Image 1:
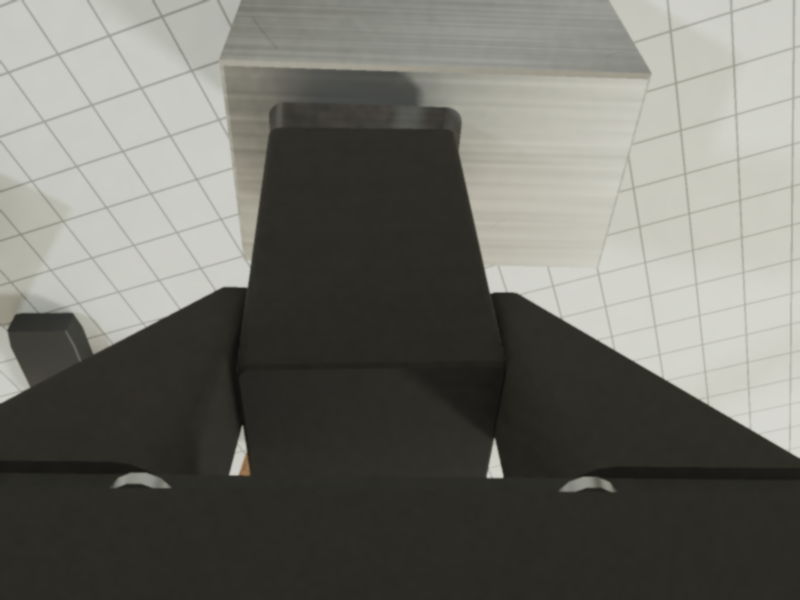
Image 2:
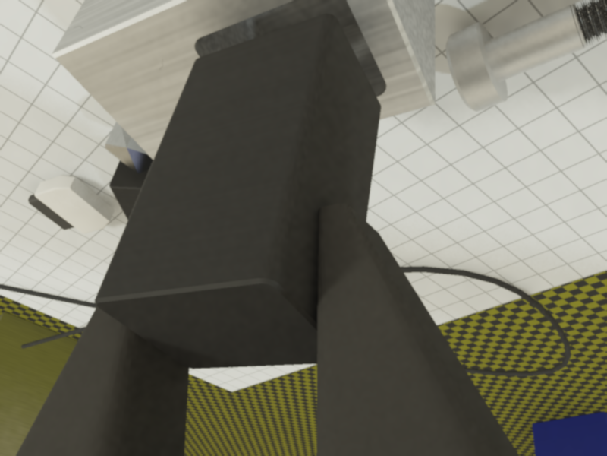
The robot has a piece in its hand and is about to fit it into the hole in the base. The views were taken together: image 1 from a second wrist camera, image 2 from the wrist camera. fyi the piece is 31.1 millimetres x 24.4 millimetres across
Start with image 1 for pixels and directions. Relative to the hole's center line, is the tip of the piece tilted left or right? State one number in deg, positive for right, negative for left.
-2

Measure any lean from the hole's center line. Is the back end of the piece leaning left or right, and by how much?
Right, 2°

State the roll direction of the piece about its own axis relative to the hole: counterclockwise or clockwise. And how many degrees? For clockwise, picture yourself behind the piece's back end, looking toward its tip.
0 degrees

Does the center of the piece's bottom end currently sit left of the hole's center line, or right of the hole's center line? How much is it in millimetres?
Left, 0.4 mm

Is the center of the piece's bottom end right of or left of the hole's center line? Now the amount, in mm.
Left, 0.4 mm

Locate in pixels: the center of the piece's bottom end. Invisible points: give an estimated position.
(362, 189)

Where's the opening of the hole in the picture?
(365, 171)

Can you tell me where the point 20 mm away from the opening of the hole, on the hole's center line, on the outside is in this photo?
(363, 238)

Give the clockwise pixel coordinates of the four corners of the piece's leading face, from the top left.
(270, 128), (453, 130), (442, 242), (279, 242)

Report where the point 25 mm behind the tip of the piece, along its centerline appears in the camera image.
(365, 281)

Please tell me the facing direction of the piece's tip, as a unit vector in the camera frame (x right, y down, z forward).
[-0.06, -0.67, 0.74]

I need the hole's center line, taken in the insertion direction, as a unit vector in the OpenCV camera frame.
[-0.02, -0.67, 0.74]

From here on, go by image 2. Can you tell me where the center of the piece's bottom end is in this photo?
(288, 84)

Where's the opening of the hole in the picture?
(291, 67)

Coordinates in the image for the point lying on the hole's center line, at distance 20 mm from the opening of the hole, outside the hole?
(275, 137)

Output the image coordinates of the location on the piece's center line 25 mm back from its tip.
(262, 181)

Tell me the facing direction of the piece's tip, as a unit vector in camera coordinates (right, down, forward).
[0.16, -0.81, 0.56]

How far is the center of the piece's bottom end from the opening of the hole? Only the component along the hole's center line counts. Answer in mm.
5.6 mm

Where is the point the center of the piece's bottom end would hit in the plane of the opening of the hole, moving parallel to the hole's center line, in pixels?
(292, 66)

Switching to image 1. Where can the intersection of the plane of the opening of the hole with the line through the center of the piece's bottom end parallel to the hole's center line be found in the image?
(362, 172)

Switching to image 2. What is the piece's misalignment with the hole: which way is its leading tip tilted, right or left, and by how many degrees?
Right, 2 degrees
